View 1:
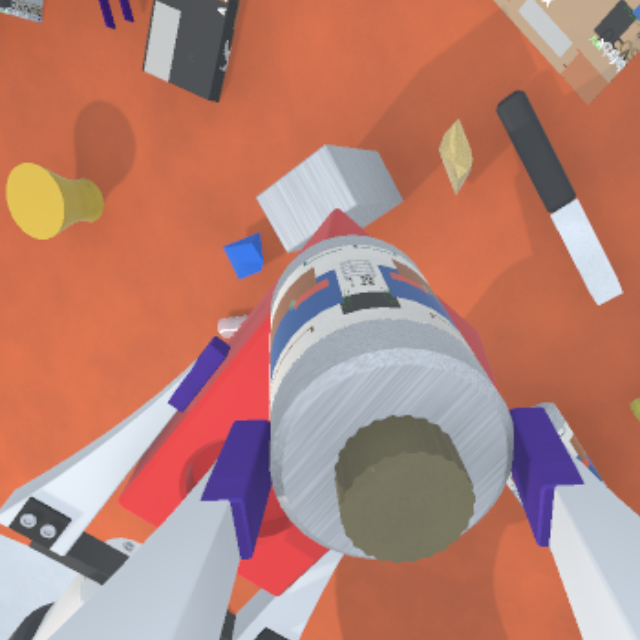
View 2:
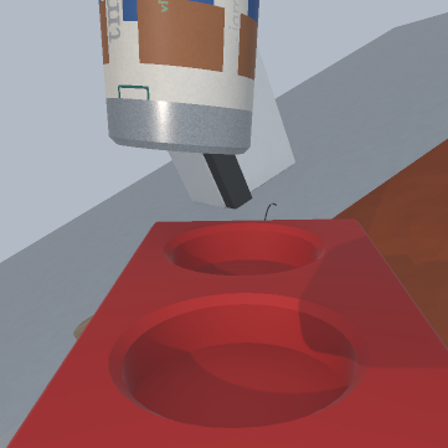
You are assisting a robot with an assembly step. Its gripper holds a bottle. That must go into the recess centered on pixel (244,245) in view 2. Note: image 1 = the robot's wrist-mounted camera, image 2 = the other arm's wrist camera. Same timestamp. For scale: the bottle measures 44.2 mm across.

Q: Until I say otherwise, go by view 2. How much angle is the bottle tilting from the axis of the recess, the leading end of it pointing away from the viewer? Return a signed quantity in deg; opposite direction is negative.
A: -5

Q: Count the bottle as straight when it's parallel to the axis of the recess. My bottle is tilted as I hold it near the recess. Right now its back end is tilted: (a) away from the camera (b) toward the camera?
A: a

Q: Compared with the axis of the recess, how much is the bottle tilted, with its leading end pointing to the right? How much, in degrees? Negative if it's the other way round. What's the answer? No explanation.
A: -6

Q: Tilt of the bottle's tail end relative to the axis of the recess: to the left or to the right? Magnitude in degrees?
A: right, 6°

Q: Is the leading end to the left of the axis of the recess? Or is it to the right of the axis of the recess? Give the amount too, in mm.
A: left, 17.8 mm

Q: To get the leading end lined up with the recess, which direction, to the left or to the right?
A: right

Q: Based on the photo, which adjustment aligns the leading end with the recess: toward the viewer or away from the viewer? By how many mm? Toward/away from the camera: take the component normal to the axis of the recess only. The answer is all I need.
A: toward, 26.4 mm

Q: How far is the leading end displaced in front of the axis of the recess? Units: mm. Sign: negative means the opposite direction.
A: -26.4
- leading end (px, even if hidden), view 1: [351, 315]
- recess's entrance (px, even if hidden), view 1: [352, 381]
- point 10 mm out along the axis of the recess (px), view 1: [351, 395]
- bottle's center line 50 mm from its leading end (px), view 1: [375, 397]
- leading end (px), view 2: [181, 148]
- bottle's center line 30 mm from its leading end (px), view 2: [180, 32]
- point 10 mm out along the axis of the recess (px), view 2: [243, 211]
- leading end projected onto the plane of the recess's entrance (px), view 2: [188, 223]
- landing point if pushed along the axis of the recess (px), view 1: [353, 287]

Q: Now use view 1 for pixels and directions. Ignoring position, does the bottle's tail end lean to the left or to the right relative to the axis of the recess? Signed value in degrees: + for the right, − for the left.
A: 7

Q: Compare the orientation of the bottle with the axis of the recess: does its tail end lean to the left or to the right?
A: right
